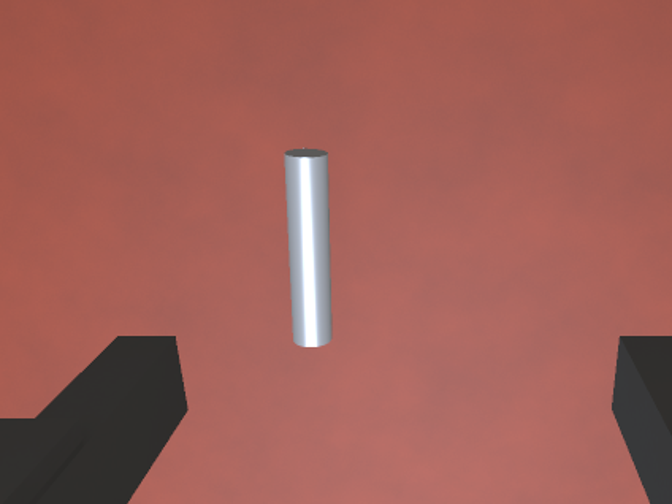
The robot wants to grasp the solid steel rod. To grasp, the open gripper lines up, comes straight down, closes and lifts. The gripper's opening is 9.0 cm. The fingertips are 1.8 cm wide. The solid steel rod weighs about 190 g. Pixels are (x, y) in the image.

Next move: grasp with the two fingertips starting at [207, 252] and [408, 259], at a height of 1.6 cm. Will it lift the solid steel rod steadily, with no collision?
No.
